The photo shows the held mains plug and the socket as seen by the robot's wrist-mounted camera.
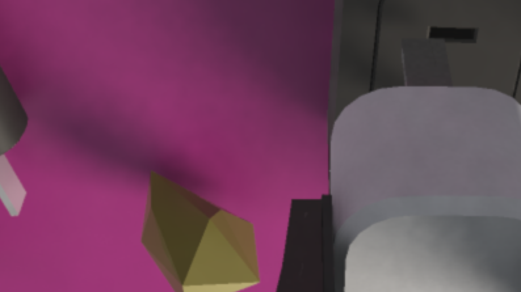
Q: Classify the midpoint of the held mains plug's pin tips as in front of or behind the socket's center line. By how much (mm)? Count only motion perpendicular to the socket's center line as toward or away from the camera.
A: in front, 1.3 mm

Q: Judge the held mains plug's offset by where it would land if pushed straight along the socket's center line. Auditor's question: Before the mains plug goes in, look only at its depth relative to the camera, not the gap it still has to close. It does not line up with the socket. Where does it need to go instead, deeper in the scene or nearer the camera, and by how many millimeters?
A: Deeper in the scene, 1.3 mm

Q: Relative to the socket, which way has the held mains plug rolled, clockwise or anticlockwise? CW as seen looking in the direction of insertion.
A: anticlockwise

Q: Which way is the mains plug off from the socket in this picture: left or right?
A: left

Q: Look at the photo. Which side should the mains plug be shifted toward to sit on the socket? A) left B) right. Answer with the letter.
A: B

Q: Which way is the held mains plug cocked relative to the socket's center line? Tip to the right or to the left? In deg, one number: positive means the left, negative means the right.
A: 0

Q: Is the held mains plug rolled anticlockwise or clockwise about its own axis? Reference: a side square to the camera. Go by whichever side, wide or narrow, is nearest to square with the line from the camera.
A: clockwise
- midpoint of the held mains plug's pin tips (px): [418, 75]
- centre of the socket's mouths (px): [446, 69]
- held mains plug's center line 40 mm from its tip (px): [445, 275]
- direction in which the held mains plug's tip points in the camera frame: [0.01, -0.64, 0.77]
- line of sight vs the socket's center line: 37°
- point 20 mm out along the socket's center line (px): [462, 153]
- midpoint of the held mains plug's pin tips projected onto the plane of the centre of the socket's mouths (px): [417, 67]
